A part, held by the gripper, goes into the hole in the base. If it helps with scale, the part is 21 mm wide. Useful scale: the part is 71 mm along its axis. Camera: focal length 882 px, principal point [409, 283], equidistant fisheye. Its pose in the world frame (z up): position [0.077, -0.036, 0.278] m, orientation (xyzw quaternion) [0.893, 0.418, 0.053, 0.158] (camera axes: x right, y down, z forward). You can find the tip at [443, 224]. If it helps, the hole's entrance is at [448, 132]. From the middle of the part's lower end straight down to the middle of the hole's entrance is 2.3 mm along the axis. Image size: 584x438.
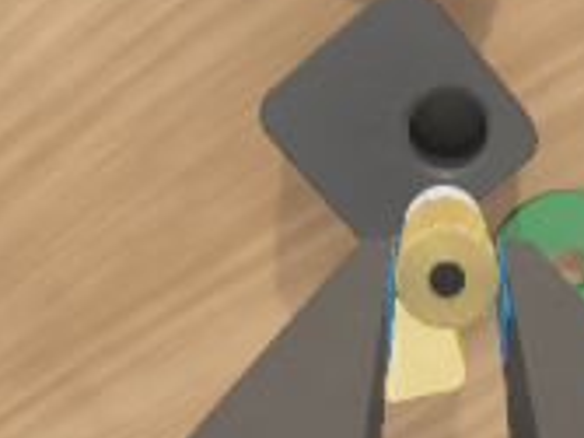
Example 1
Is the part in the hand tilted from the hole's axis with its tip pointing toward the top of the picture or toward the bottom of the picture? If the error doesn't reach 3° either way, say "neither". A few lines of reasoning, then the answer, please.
Tip at [443, 224]
50 mm back along its center line: [445, 258]
If it were straight, that would be at [443, 284]
The difference has a component of 24.6 px toward the top of the picture
At about 4.34 px/mm, that's 24.6 / 4.34 = 5.7 mm
Its rear end leans asin(5.7 / 50) = 7° that way, so its tip points toward the bottom of the picture
Answer: Down

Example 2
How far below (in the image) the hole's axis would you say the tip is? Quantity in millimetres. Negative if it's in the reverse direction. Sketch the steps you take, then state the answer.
Tip at [443, 224], hole at [448, 132]
Gap along the axis ≈ 2.3 mm
Pushed straight in, it lands at [443, 222]
Its miss has a component of 90.1 px toward the bottom of the picture
Scale that way ≈ 3.58 px/mm
Offset = 90.1 / 3.58 = 25.2 mm
Answer: 25.2

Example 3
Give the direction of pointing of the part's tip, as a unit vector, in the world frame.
[0.08, -0.08, -0.99]

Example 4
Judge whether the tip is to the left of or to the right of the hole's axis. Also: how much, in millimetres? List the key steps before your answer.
Tip at [443, 224], hole at [448, 132]
Gap along the axis ≈ 2.3 mm
Pushed straight in, it lands at [443, 222]
Its miss has a component of 3.4 px to the left
Scale that way ≈ 3.67 px/mm
Offset = 3.4 / 3.67 = 0.9 mm
Answer: Left, 0.9 mm

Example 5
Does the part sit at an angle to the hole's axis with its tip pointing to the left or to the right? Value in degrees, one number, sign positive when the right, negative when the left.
0

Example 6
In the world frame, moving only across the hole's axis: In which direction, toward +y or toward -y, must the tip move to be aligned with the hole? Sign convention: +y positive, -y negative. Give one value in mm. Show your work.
Move to the right ≈ 0.9 mm, along [0.65, 0.76, 0.00]
Move toward the bottom of the picture ≈ -25.1 mm, along [0.76, -0.65, 0.00]
y: 0.9 × 0.76 + -25.1 × -0.65 = 17.0 mm
Answer: 17.0

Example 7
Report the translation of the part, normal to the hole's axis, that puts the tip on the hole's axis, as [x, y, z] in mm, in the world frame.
[-18.6, 16.9, 0.0]

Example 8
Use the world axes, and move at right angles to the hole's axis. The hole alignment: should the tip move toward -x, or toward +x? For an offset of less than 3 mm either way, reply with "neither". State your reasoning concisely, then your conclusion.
Move to the right ≈ 0.9 mm, along [0.65, 0.76, 0.00]
Move toward the bottom of the picture ≈ -25.1 mm, along [0.76, -0.65, 0.00]
x: 0.9 × 0.65 + -25.1 × 0.76 = -18.5 mm
Answer: -x

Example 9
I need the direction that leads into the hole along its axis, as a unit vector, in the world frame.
[0.00, 0.00, -1.00]
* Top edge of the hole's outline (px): [448, 92]
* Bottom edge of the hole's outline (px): [447, 171]
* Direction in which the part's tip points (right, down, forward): [0.03, -0.22, 0.98]
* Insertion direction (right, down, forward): [0.04, -0.33, 0.94]
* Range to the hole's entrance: 23.9 cm
